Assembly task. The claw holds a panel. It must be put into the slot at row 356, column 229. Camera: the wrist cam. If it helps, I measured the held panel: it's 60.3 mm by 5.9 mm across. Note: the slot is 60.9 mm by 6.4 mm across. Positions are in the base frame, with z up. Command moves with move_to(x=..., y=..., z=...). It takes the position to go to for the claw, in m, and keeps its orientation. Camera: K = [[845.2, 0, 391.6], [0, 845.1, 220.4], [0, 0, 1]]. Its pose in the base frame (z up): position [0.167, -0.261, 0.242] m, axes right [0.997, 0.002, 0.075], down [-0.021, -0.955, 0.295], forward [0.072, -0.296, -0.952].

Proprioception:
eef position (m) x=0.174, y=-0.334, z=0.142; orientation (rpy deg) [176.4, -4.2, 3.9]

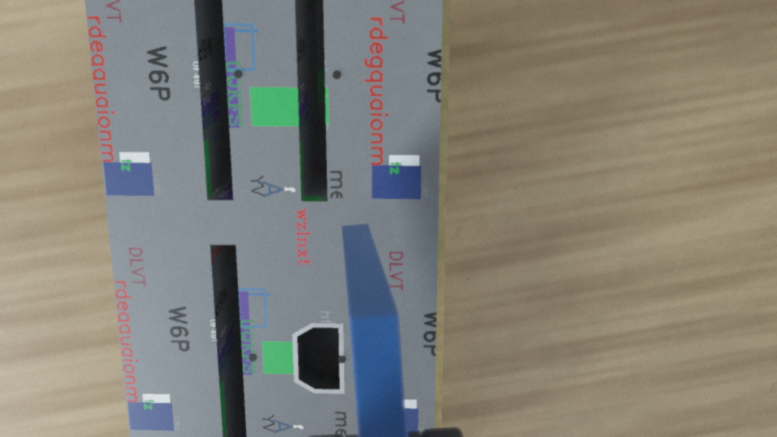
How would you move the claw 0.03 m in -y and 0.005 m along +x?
move_to(x=0.179, y=-0.364, z=0.142)

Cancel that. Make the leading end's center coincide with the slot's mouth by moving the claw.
move_to(x=0.140, y=-0.345, z=0.119)
